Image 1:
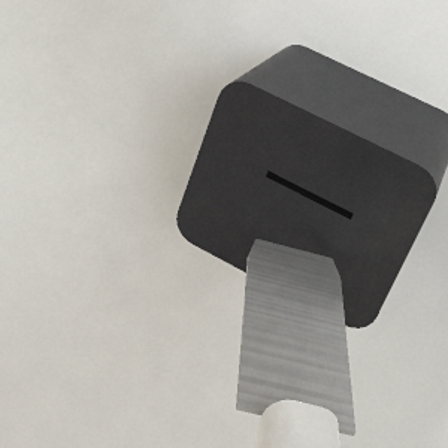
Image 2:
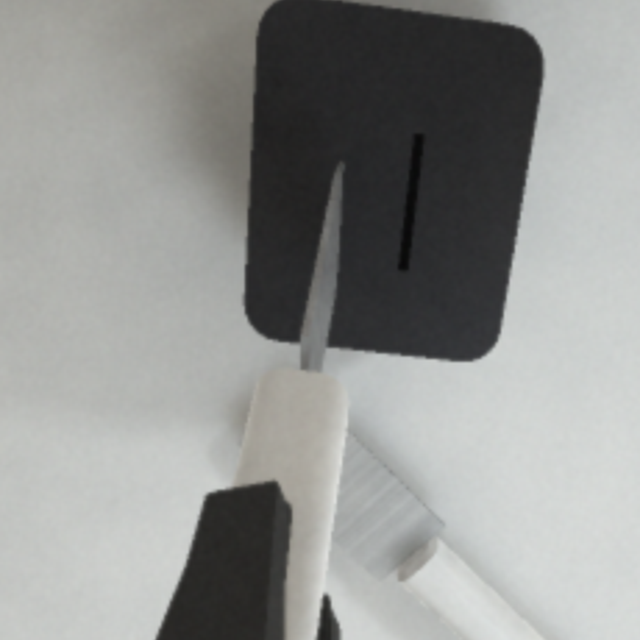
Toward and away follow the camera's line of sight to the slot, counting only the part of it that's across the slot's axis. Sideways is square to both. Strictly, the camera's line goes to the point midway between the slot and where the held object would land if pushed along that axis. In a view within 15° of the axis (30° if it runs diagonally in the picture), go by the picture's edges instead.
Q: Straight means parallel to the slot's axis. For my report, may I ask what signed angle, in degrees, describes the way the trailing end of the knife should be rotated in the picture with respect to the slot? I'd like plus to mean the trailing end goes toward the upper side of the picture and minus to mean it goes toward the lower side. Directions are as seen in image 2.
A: +20°

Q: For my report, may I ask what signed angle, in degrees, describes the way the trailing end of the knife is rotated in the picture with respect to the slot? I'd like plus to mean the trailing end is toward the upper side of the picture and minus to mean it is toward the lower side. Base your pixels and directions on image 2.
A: -20°

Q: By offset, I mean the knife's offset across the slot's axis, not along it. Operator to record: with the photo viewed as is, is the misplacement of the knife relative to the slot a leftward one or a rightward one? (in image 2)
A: Leftward

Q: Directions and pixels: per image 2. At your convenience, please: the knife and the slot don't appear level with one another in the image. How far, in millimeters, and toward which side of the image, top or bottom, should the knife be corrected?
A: Toward the top, 1.1 mm

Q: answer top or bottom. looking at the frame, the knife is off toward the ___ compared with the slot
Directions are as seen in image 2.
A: bottom

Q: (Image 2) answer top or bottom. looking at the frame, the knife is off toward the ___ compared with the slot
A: bottom

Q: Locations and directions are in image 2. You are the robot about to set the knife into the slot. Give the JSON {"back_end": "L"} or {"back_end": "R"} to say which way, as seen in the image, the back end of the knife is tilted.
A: {"back_end": "L"}

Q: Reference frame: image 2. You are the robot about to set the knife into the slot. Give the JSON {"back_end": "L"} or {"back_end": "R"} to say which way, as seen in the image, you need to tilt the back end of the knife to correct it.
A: {"back_end": "R"}

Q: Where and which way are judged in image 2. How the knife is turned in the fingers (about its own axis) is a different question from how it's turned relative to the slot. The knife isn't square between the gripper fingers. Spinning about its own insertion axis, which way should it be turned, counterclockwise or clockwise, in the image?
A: counterclockwise
